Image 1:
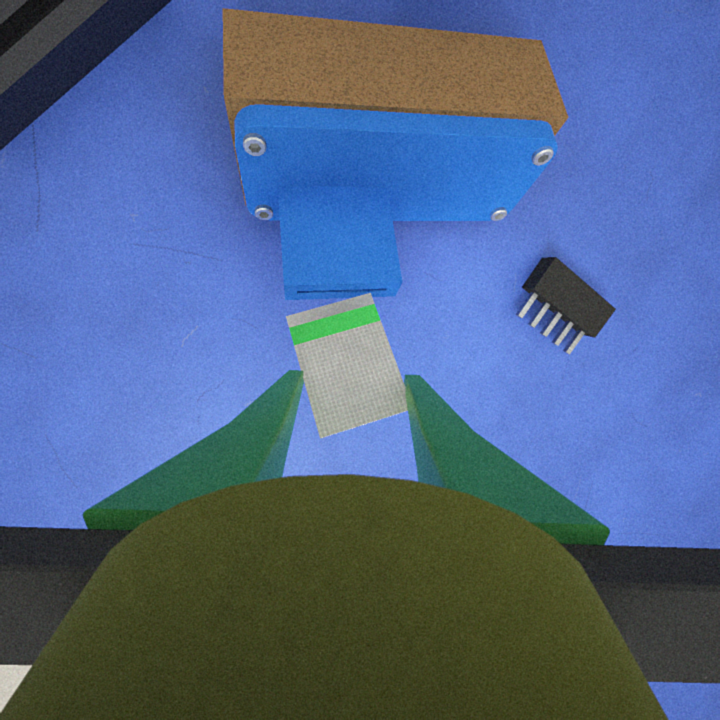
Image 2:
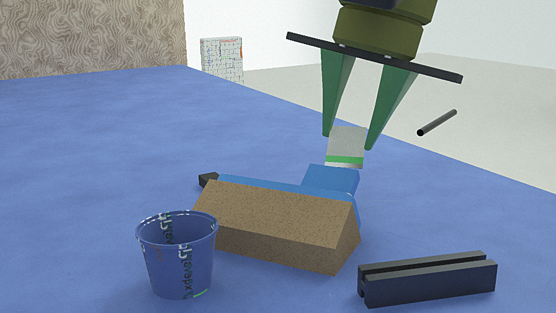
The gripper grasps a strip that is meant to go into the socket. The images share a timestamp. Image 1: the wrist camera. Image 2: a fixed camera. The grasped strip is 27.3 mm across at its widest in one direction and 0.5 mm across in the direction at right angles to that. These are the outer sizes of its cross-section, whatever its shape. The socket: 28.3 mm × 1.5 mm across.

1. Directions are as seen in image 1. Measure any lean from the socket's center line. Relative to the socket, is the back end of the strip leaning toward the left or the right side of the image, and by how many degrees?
Toward the right side, 11 degrees

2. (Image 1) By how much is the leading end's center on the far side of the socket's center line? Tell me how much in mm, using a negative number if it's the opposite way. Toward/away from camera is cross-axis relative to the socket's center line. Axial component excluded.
-0.5

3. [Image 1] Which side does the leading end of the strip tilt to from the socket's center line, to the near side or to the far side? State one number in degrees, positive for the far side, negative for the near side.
3

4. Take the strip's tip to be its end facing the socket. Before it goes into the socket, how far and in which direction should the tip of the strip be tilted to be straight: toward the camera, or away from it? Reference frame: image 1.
3° toward the camera

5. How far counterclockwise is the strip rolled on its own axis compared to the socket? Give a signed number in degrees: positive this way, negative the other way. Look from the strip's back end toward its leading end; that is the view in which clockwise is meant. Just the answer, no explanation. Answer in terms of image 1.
8

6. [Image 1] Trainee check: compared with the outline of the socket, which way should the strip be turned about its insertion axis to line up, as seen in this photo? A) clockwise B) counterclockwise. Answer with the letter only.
A
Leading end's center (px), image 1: (328, 304)
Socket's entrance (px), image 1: (343, 291)
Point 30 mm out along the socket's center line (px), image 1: (353, 383)
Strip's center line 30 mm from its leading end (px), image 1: (357, 394)
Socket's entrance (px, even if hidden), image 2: (334, 171)
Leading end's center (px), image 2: (343, 167)
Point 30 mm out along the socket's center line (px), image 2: (347, 140)
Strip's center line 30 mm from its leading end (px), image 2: (347, 135)
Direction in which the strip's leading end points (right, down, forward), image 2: [-0.18, 0.79, -0.58]
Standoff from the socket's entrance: 4.3 mm
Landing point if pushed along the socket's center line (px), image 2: (341, 172)
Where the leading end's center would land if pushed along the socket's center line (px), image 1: (327, 292)

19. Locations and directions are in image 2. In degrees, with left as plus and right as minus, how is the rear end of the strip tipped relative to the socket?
+11°

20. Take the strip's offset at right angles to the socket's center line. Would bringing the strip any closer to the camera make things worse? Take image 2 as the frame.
Yes

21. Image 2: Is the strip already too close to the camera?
Yes
